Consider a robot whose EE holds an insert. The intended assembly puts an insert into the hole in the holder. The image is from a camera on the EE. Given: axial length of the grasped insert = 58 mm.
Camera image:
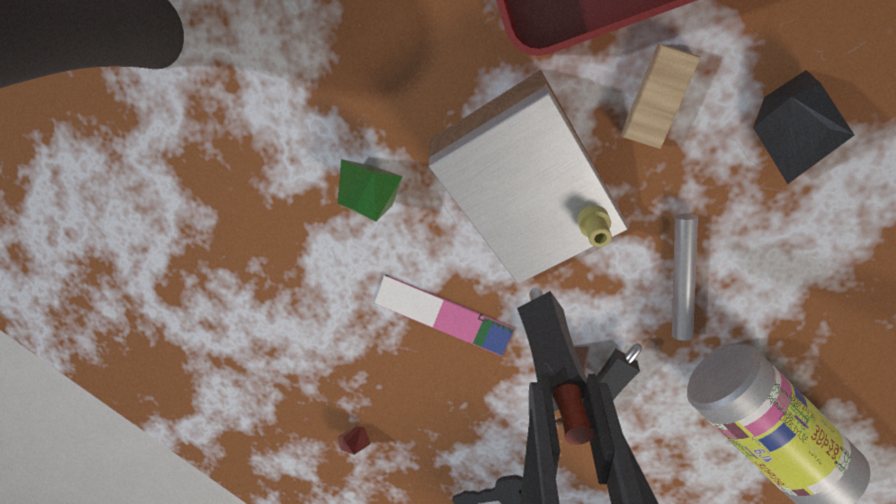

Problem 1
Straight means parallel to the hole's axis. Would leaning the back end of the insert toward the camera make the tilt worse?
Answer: No
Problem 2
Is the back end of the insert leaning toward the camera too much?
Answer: No
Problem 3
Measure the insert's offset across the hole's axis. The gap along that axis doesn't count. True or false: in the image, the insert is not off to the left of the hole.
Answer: False
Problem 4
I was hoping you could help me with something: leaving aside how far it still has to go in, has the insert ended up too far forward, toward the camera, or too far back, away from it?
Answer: forward
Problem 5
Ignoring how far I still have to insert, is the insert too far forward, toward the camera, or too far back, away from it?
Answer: It's too far forward.
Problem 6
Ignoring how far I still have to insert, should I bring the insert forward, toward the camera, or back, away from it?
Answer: I should bring it back.
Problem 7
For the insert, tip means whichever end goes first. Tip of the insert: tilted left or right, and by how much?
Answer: Left by 4°
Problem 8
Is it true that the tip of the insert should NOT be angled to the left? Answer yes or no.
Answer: yes
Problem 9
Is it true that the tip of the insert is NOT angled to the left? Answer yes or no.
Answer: no
